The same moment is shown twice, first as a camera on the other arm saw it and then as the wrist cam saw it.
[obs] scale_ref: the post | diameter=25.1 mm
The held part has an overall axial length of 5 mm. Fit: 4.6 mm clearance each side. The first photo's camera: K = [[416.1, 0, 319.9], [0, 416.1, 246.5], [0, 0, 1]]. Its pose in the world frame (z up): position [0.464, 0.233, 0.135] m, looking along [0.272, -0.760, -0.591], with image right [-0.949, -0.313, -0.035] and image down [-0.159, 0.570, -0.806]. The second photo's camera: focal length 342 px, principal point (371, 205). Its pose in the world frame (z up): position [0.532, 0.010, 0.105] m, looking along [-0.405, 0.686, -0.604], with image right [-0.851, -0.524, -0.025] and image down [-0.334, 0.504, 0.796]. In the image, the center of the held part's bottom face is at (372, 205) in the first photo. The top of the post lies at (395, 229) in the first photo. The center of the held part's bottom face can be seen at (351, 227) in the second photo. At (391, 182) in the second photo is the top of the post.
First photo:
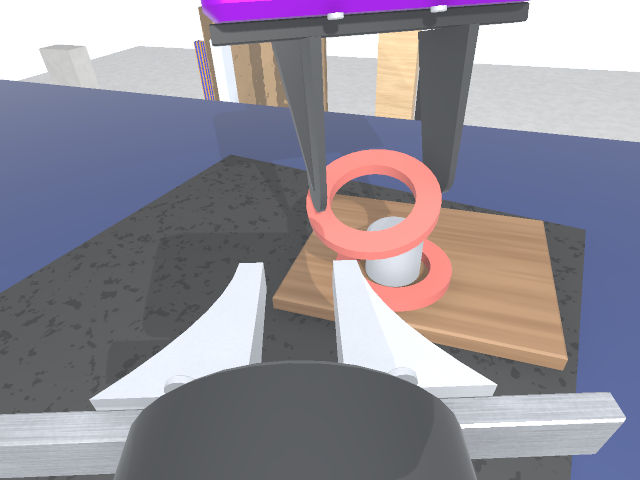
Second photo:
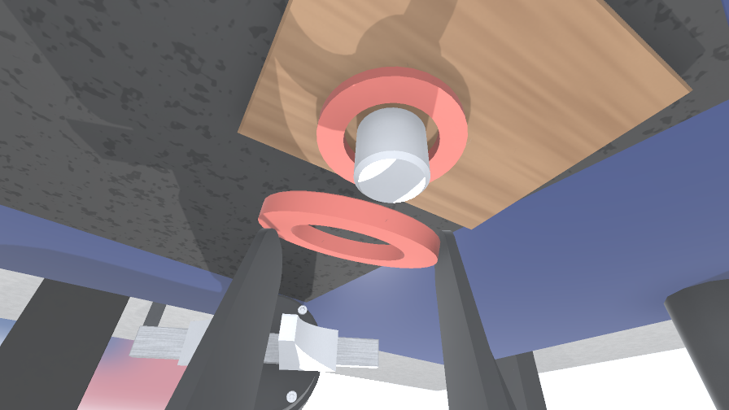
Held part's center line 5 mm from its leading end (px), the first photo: (372, 197)
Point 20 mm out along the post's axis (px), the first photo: (399, 189)
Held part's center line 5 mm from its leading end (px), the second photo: (348, 243)
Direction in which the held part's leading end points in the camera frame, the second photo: [0.21, -0.92, 0.33]
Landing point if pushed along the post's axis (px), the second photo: (354, 186)
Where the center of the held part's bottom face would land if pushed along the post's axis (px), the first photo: (371, 237)

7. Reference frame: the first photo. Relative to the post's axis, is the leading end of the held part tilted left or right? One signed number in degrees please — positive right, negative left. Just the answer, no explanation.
3

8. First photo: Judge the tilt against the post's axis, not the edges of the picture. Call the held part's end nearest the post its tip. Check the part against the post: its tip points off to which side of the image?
Right

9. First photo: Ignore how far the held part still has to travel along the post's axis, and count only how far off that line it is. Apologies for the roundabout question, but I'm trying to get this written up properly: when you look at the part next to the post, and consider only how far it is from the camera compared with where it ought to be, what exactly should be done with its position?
Move it farther from the camera

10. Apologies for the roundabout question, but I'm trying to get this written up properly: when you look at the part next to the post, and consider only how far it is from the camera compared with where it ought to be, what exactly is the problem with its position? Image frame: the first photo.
It's too close to the camera

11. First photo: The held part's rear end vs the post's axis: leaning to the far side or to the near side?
Near side

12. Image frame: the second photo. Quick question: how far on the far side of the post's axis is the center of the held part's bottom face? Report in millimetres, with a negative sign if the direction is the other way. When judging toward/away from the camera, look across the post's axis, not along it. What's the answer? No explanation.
3

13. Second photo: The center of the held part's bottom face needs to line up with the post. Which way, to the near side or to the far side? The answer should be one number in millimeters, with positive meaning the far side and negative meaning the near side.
-3

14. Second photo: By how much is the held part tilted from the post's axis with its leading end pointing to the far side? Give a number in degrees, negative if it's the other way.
-18

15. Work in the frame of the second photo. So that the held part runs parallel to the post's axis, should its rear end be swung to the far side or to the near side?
Near side
